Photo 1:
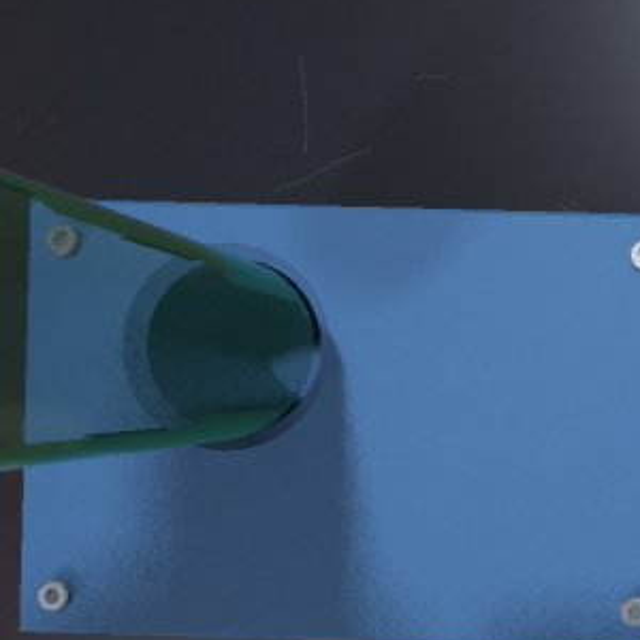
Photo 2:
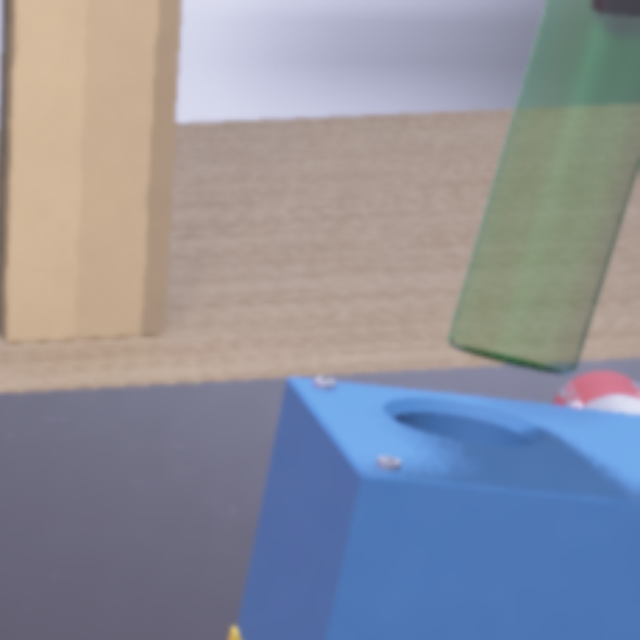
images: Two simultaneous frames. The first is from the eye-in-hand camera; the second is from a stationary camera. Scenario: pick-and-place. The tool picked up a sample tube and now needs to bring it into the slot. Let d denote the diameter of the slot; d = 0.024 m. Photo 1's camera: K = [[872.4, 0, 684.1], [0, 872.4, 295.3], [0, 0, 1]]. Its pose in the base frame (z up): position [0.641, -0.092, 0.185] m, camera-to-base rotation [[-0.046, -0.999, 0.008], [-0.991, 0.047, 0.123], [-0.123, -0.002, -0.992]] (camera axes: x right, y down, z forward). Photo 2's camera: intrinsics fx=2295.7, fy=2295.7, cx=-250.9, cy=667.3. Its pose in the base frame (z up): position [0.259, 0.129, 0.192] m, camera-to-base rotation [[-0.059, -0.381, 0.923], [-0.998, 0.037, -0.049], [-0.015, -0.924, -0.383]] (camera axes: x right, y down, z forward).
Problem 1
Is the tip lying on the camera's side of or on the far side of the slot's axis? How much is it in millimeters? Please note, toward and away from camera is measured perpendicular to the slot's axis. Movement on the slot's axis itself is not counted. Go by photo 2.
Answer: 2.4 mm to the far side

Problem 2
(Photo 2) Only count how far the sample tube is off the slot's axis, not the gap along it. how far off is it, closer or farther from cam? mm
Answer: farther, 2.4 mm

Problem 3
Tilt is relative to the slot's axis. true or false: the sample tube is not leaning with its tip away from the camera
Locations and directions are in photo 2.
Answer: true

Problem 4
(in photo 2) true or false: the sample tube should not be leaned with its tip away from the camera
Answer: false
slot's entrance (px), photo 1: (226, 346)
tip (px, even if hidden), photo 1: (222, 348)
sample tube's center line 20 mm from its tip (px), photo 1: (135, 338)
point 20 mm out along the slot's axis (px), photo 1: (131, 357)
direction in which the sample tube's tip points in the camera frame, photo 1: [-0.10, 0.11, 0.99]
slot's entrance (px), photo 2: (463, 421)
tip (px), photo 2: (509, 359)
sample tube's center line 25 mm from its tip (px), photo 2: (552, 216)
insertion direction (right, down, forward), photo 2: [-0.10, 0.92, 0.38]
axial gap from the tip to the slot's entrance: 11.5 mm
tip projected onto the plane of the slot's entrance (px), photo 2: (494, 423)
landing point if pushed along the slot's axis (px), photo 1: (268, 343)
